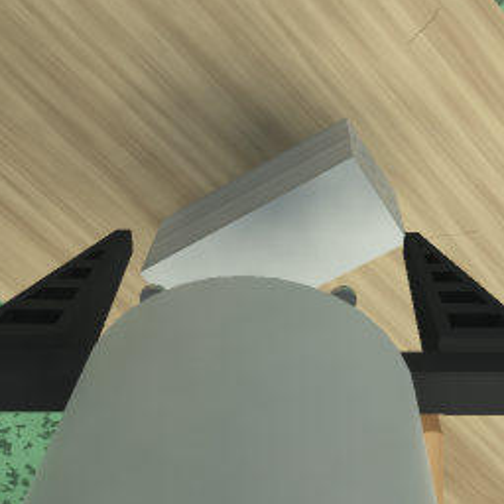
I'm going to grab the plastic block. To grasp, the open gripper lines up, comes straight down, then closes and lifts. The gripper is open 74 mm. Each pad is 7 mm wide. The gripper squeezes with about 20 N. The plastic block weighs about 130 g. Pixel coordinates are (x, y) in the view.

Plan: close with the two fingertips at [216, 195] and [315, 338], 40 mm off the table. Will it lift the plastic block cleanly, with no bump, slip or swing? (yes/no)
no
